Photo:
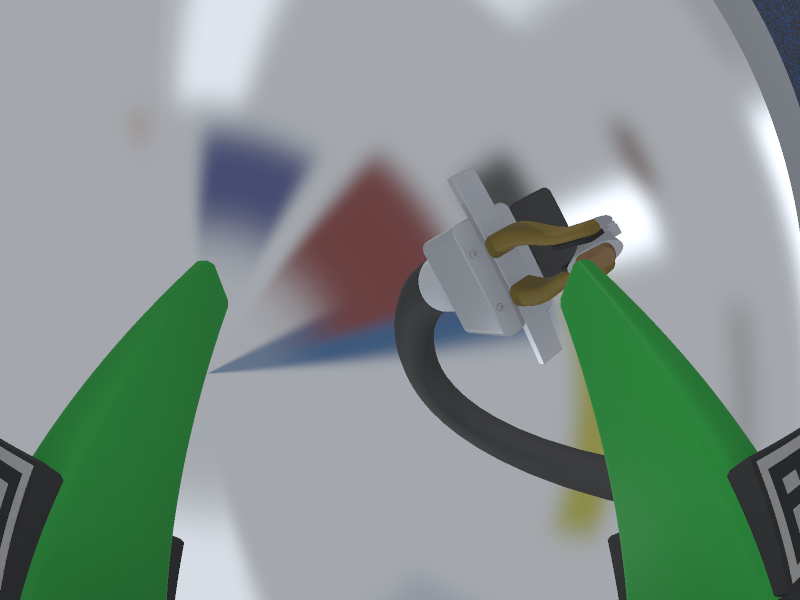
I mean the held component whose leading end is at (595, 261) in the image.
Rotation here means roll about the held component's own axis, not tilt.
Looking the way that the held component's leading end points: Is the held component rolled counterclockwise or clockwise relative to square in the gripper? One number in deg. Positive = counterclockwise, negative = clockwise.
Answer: -4

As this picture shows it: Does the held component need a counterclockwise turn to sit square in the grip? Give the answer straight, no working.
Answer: no

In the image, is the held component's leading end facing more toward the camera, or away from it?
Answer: toward

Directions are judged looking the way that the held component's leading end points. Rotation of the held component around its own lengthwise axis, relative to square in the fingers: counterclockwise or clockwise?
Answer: clockwise

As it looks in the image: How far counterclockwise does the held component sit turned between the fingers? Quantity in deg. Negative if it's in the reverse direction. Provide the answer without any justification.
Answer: +4
